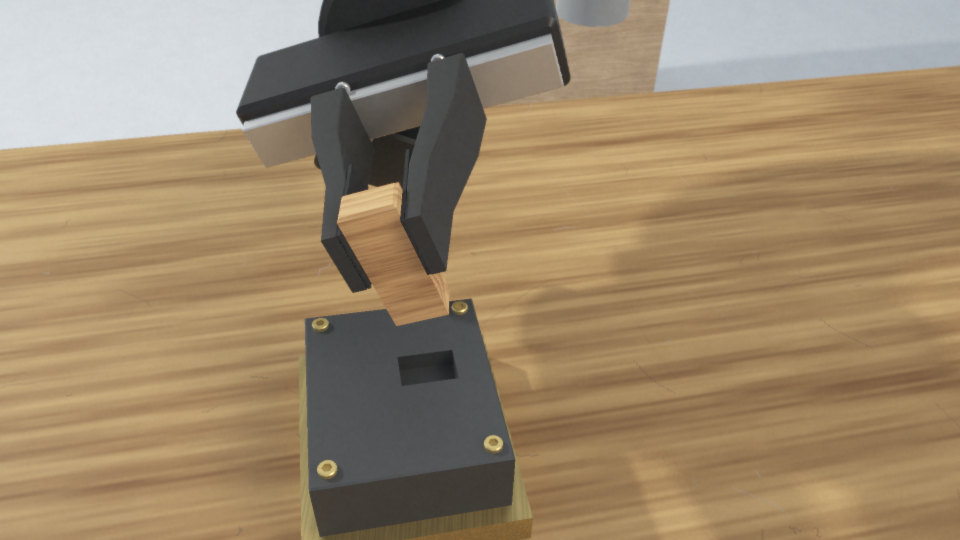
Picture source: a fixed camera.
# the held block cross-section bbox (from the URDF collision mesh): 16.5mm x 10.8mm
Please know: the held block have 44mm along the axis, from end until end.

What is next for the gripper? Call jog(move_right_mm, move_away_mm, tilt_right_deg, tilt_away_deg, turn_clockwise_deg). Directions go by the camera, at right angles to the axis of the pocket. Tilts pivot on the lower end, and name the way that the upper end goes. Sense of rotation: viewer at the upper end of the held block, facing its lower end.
jog(0.2, 1.6, 18, 2, -10)
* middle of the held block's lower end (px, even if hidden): [424, 308]
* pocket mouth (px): [427, 367]
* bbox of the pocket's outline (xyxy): [397, 349, 458, 386]
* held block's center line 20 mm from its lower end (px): [400, 263]
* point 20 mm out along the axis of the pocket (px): [425, 324]
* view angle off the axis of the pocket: 42 degrees
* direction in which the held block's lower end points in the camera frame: [0.29, 0.68, 0.67]
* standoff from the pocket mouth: 28 mm
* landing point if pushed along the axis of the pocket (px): [427, 371]
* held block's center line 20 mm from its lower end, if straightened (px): [421, 257]
